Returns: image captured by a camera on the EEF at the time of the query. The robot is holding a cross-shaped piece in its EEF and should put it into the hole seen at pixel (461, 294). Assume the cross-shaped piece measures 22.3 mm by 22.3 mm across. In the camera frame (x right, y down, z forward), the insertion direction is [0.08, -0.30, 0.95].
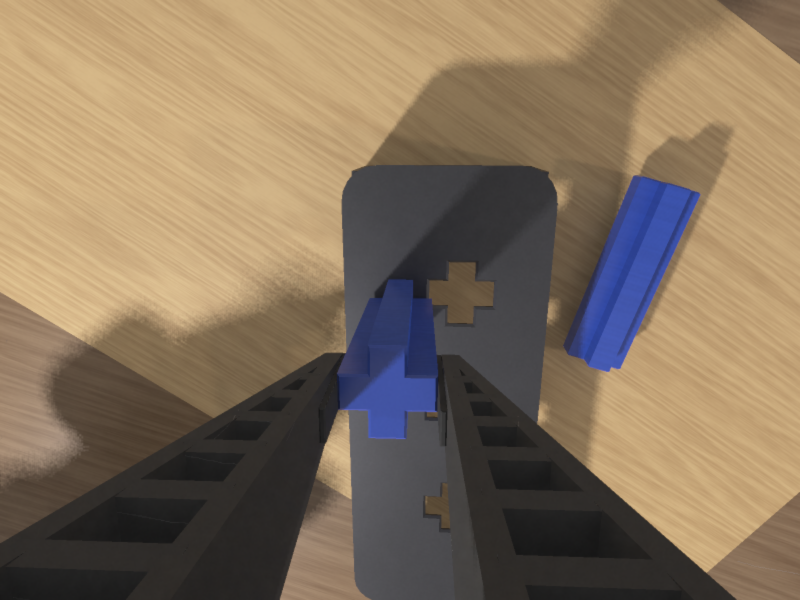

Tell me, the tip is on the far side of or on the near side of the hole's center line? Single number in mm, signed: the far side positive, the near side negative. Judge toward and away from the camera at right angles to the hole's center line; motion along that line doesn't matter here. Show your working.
Tip at [400, 309], hole at [461, 294]
Gap along the axis ≈ 1.1 mm
Pushed straight in, it lands at [400, 308]
Its miss has a component of 18.8 px to the far side
Scale that way ≈ 2.65 px/mm
Offset = 18.8 / 2.65 = 7.1 mm
Answer: 7.1

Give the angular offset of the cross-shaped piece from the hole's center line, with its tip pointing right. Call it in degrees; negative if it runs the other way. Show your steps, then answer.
Tip at [400, 309]
50 mm back along its center line: [393, 356]
If it were straight, that would be at [385, 369]
The difference has a component of 6.6 px right
At about 3.74 px/mm, that's 6.6 / 3.74 = 1.8 mm
Its back end leans asin(1.8 / 50) = 2° that way, so its tip points left
Answer: -2

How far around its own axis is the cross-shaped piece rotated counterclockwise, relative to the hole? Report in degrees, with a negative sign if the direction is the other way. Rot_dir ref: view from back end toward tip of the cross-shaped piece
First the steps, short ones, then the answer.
Across its tip, its midline runs from [371, 309] to [430, 310]
Matched to the hole, that would run from [371, 309] to [430, 310]
So it's rolled about 0°
Answer: 0

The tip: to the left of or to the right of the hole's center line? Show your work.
Tip at [400, 309], hole at [461, 294]
Gap along the axis ≈ 1.1 mm
Pushed straight in, it lands at [400, 308]
Its miss has a component of 59.2 px left
Scale that way ≈ 2.79 px/mm
Offset = 59.2 / 2.79 = 21.2 mm
Answer: Left

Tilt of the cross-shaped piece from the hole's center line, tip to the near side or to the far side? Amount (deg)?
Far side, 4°

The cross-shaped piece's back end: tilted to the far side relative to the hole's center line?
No
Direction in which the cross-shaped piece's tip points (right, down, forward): [0.04, -0.23, 0.97]
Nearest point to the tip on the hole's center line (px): [461, 295]
